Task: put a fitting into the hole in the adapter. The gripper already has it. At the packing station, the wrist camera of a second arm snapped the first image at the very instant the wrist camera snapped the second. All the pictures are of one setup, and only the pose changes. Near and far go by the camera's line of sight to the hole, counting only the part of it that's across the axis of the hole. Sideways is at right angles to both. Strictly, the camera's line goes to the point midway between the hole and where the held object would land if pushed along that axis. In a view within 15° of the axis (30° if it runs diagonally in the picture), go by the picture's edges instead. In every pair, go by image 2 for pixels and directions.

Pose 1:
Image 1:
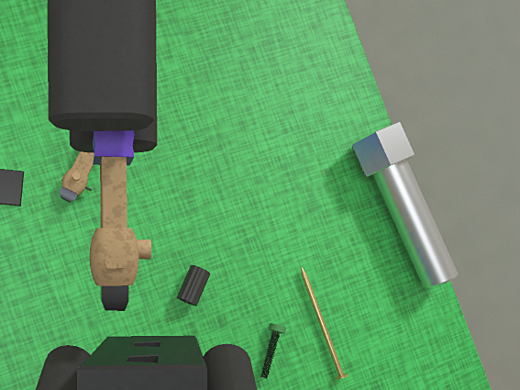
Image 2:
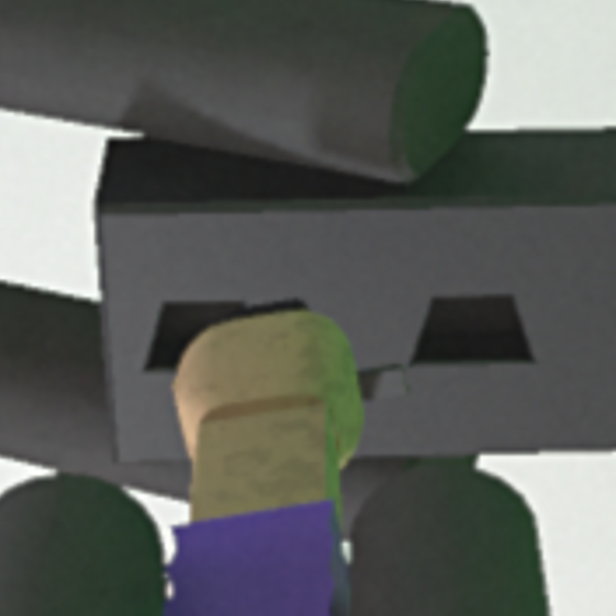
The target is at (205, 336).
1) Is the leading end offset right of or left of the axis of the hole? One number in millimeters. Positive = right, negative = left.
6

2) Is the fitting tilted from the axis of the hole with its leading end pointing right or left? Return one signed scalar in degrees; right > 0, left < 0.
0

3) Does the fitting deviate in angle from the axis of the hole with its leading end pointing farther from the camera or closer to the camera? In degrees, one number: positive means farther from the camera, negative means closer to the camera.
0

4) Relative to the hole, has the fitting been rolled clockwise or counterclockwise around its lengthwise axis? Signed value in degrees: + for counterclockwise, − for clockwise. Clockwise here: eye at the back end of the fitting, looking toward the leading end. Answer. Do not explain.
9

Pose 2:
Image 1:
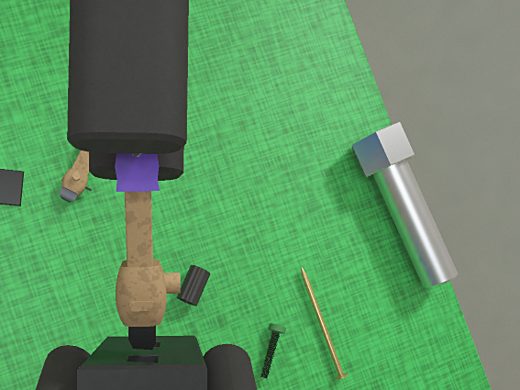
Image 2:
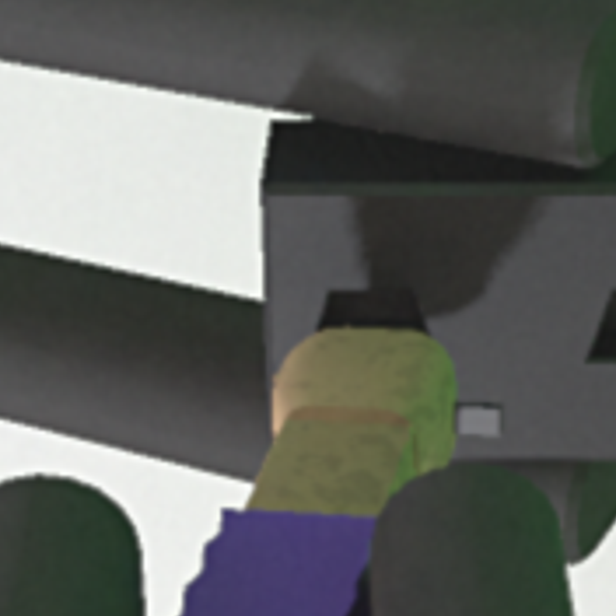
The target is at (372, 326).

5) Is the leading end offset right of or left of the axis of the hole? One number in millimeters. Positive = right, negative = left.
2

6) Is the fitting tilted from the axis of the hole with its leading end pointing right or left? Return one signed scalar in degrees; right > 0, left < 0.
10

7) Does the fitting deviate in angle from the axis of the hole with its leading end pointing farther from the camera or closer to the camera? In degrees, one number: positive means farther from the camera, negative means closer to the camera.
0

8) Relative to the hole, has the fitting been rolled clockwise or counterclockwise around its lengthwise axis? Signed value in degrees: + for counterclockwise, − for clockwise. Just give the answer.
2

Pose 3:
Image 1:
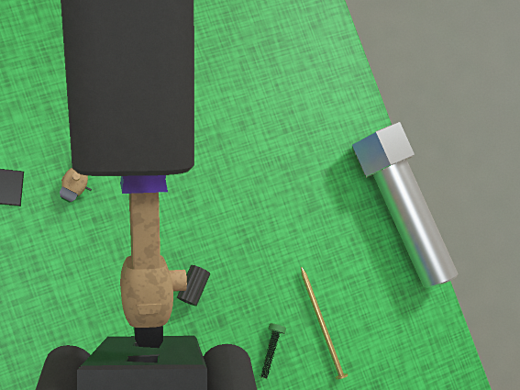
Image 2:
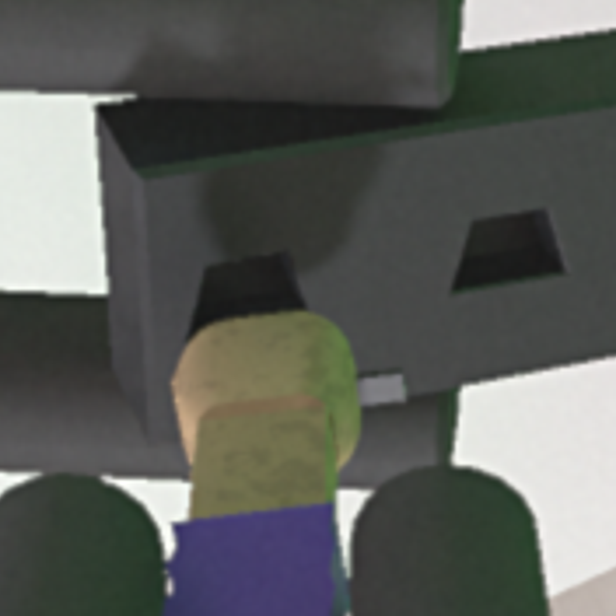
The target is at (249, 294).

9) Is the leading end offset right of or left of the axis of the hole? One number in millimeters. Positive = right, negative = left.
0

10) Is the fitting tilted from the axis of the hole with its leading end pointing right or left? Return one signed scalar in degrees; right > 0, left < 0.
16

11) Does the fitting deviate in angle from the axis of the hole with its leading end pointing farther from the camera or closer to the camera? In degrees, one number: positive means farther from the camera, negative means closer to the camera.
8

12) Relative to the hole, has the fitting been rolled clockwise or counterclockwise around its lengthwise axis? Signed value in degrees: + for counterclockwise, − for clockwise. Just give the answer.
7

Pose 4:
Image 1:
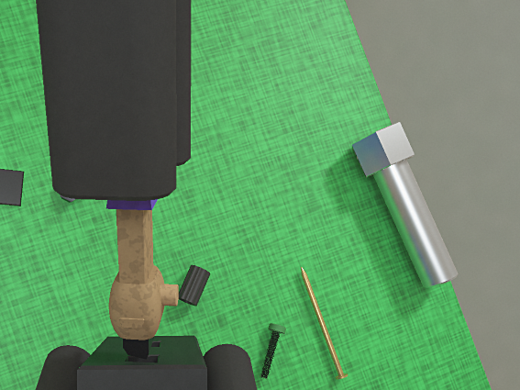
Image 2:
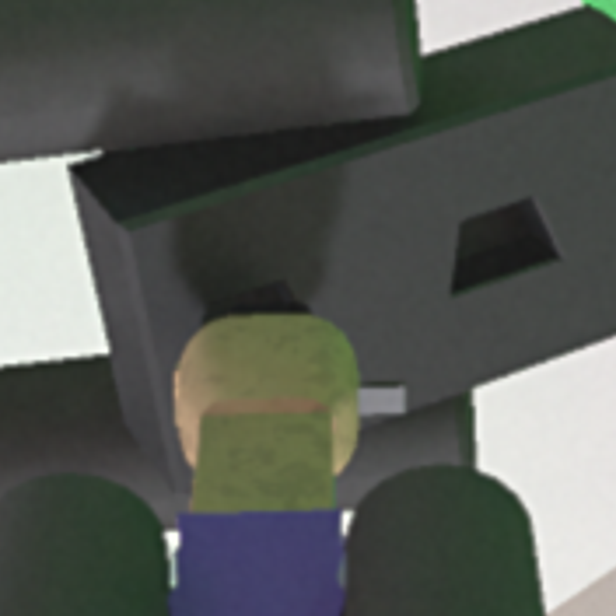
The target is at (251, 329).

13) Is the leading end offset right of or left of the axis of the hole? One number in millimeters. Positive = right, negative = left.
2

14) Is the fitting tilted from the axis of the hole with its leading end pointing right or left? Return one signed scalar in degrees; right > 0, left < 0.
20

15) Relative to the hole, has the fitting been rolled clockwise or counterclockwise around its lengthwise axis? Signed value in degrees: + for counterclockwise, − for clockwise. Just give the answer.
-8
